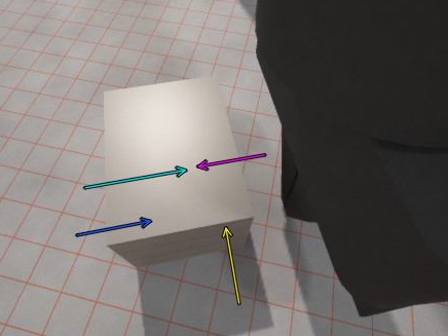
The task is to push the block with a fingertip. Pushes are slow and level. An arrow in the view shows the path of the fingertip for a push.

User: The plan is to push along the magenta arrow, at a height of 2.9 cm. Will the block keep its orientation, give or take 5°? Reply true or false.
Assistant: true
